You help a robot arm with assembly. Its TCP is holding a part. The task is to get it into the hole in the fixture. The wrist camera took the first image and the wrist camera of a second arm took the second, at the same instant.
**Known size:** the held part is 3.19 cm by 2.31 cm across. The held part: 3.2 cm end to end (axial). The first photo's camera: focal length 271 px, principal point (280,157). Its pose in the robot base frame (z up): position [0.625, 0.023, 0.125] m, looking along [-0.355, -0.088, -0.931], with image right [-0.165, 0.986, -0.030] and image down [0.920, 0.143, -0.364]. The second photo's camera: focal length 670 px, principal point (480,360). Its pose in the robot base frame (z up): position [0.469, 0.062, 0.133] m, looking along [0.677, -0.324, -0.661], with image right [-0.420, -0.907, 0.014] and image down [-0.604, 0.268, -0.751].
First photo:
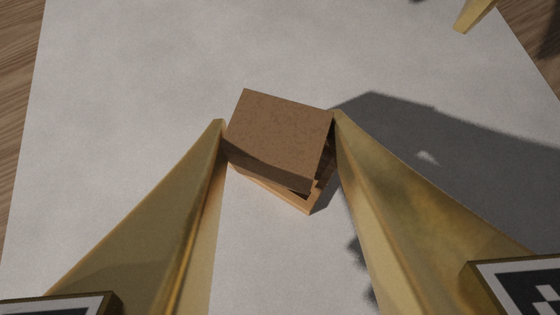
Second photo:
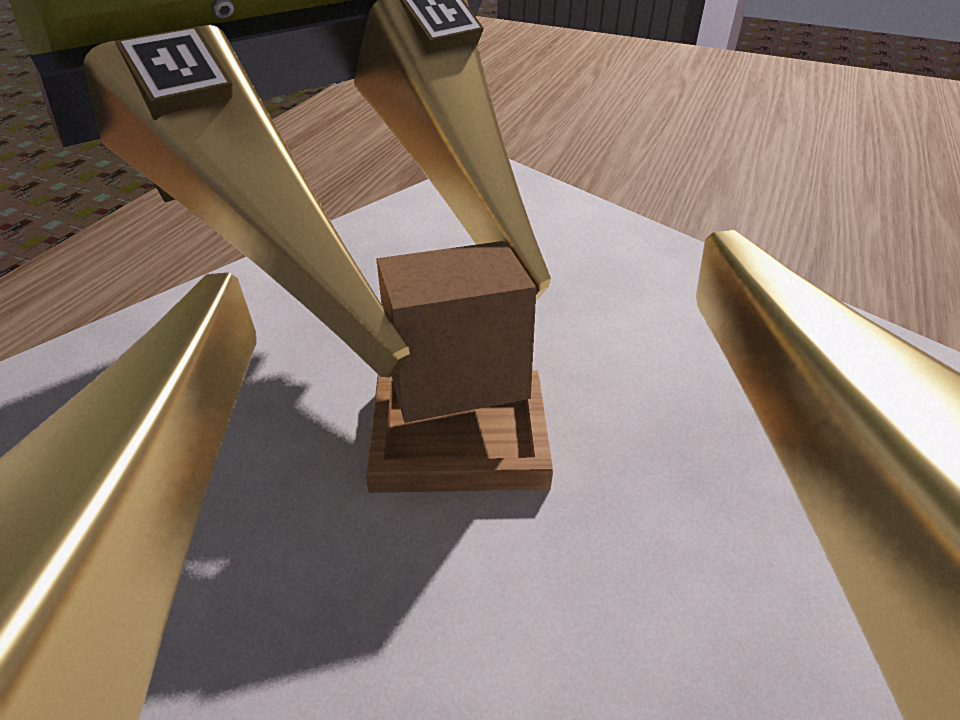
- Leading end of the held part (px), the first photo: (281,159)
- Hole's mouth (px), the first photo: (287,155)
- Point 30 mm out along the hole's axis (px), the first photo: (287,124)
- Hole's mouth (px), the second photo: (459,417)
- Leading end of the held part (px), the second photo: (457,382)
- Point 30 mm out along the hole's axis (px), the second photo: (458,325)
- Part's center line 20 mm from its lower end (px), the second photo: (455,317)
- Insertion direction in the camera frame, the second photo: [-0.01, 0.75, 0.66]
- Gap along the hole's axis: 7.1 mm
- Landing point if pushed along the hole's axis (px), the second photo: (457,401)
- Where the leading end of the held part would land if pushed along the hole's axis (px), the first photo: (281,164)
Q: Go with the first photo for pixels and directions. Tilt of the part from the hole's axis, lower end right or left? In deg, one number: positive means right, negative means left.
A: +1
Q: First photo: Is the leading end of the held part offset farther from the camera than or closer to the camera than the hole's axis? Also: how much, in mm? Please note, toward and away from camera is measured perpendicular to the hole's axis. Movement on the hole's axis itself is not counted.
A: 4.8 mm closer
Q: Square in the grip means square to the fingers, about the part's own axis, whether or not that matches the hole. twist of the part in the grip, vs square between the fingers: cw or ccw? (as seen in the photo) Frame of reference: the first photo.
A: cw
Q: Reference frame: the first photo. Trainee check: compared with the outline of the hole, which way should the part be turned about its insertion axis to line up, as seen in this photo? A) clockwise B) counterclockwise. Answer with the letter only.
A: A
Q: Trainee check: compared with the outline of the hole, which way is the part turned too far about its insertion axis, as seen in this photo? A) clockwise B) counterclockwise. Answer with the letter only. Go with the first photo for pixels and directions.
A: B
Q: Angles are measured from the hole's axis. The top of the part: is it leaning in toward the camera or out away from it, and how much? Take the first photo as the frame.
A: In toward the camera, 4 degrees
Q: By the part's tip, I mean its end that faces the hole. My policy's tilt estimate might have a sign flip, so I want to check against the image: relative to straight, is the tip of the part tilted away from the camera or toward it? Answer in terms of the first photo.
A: The tip is tilted away from the camera.
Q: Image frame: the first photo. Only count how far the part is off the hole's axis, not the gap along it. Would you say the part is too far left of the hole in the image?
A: Yes
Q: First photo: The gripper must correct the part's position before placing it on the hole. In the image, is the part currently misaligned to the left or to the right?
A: To the left
